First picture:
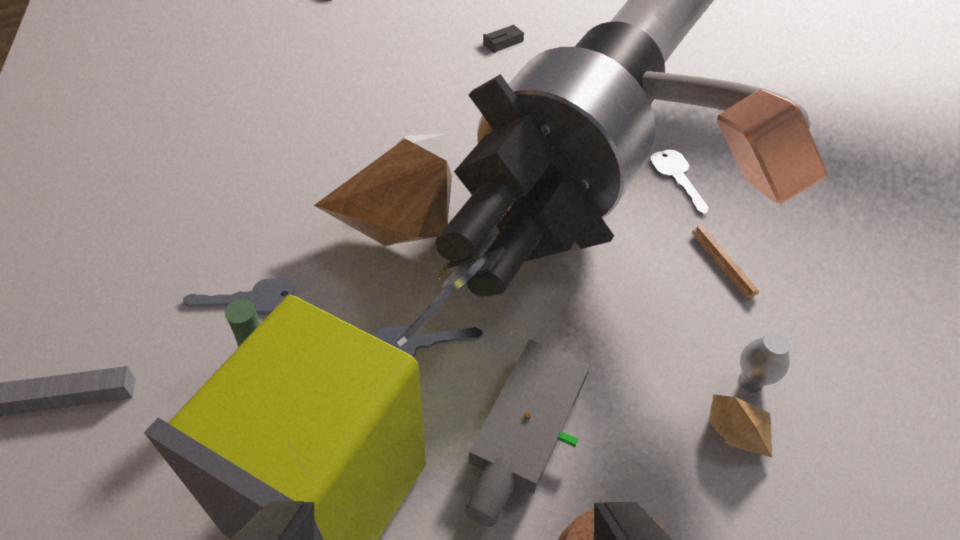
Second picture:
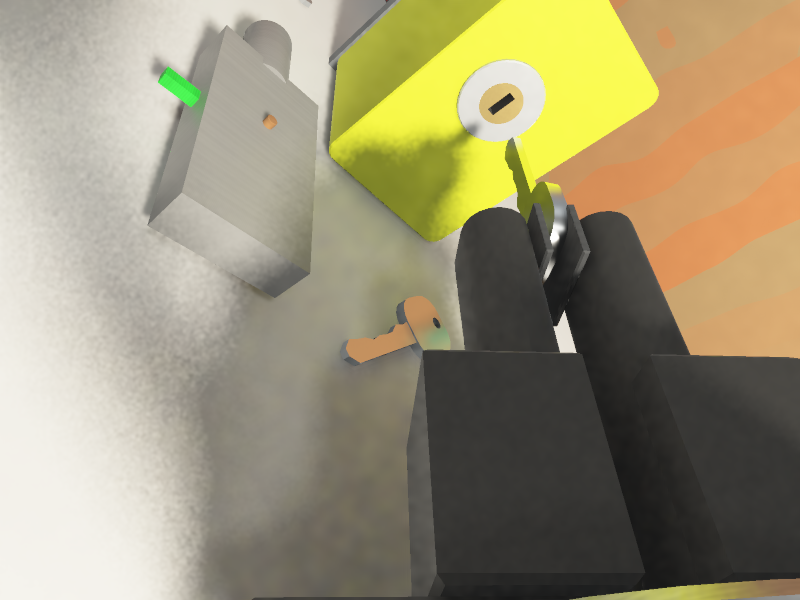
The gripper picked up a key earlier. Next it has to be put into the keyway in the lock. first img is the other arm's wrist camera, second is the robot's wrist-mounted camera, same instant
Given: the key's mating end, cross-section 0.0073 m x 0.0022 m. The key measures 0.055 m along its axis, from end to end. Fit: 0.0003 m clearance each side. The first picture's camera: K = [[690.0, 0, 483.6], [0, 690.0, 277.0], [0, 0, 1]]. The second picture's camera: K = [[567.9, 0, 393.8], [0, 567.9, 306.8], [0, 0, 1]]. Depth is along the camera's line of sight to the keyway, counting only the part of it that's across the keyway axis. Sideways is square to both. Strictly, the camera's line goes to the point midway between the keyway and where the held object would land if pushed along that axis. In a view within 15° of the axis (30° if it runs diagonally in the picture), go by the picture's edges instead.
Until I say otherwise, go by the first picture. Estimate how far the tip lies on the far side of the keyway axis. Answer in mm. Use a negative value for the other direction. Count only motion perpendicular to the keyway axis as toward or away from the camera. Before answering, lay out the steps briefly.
The first picture: tip at (397, 344), keyway at (371, 381)
The second picture: tip at (510, 144), keyway at (501, 104)
Let g be the gap along the axis, d the offset away from the first picture's camera, and s the offset to the right in the first picture
s ≈ -0.7 mm
In the first picture it looks 17.5 mm out along the axis: 0.93 g - 0.37 d = 17.5
In the second picture it looks 11.1 mm out along the axis: 0.52 g + 0.57 d - 0.63 s = 11.1
Solving: g = 19.3 mm, d = 1.1 mm
Answer: 1.1
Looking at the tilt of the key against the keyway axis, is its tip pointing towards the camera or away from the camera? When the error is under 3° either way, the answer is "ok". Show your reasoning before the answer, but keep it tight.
Tip at (397, 344)
50 mm back along its center line: (471, 264)
If it were straight, that would be at (460, 262)
The difference has a component of 6.5 px towards the camera
At about 1.27 px/mm, that's 6.5 / 1.27 = 5.1 mm
Its tail end leans asin(5.1 / 50) = 6° that way, so its tip points away from the camera
Answer: Away
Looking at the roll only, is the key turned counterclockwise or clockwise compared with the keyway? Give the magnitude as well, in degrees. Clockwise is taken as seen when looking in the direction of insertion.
Counterclockwise, 36°
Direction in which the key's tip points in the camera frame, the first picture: [-0.59, 0.66, -0.47]
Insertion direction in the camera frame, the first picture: [-0.49, 0.67, -0.56]
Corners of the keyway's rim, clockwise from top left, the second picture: (487, 109), (509, 92), (515, 99), (492, 115)
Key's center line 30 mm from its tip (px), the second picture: (527, 201)
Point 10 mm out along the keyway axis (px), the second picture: (506, 122)
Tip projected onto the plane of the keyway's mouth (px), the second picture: (500, 108)
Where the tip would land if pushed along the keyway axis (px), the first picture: (369, 380)
